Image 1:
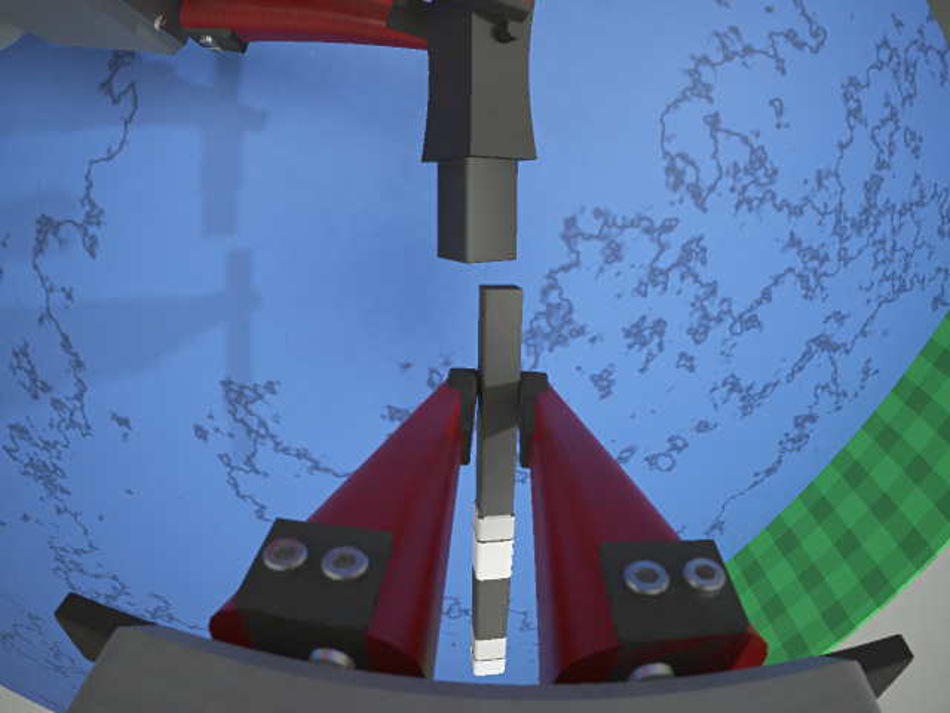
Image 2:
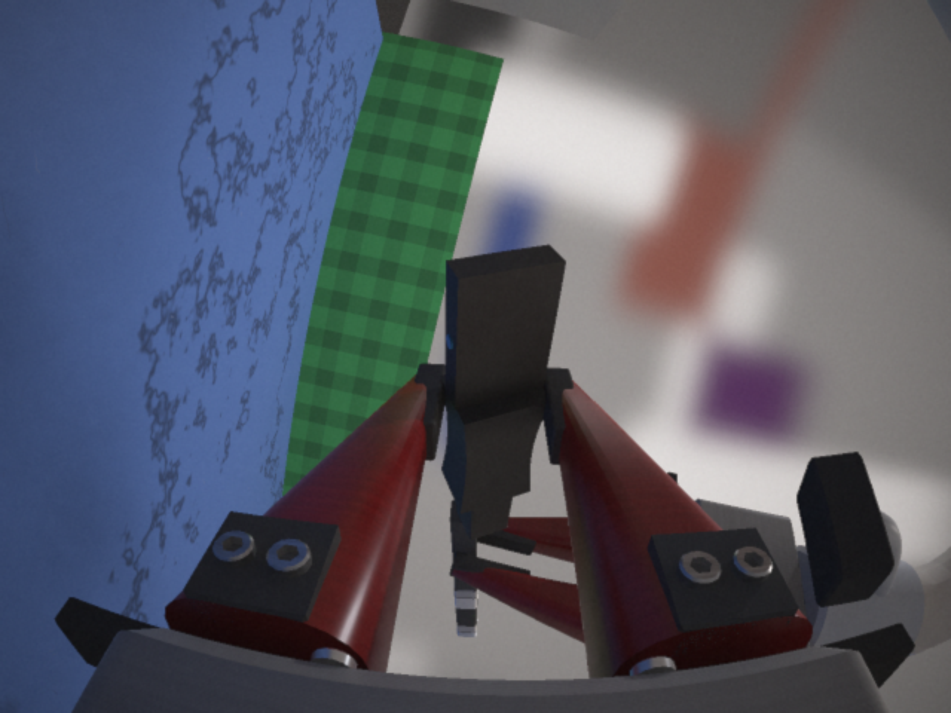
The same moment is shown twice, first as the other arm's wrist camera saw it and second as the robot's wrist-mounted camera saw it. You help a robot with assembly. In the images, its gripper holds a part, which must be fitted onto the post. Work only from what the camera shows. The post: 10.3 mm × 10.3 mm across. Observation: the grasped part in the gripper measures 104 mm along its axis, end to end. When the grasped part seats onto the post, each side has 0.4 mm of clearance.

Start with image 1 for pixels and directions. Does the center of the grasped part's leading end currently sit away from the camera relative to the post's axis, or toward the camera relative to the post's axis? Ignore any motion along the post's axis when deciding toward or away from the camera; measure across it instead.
Toward
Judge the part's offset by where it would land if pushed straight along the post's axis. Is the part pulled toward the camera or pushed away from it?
pulled
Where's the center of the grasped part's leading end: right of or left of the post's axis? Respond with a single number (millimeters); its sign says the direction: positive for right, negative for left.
-6.3
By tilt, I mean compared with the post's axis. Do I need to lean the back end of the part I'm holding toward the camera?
No.
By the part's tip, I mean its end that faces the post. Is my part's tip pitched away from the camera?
Yes.
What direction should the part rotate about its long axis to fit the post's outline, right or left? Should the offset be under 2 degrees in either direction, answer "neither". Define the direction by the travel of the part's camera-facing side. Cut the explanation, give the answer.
Left
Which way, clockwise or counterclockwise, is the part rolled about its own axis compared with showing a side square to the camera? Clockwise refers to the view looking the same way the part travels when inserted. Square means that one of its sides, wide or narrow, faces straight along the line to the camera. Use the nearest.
Counterclockwise
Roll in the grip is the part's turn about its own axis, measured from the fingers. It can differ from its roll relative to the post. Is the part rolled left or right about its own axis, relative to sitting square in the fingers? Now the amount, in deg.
Right, 24 degrees
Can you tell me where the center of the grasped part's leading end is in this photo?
(476,258)
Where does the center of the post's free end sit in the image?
(500,287)
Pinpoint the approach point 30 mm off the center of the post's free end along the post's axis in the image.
(502,172)
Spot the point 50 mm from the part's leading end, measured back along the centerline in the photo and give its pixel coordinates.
(477,57)
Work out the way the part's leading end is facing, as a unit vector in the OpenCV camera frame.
[0.00, 0.95, 0.31]
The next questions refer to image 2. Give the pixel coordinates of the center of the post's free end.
(463,511)
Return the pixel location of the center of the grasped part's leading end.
(481,517)
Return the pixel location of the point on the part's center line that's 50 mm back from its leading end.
(490,428)
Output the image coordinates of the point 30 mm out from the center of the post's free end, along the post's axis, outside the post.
(462,464)
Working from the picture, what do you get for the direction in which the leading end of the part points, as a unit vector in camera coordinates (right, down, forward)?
[-0.04, 0.75, 0.66]
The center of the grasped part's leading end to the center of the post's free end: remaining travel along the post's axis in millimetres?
8.0 mm
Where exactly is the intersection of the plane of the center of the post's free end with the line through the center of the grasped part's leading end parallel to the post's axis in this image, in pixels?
(481,528)
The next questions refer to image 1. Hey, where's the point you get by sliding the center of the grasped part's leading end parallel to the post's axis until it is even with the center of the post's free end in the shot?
(475,290)
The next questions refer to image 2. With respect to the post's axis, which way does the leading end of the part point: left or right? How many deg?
Left, 2 degrees
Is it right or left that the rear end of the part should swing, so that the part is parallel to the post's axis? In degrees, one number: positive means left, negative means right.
2
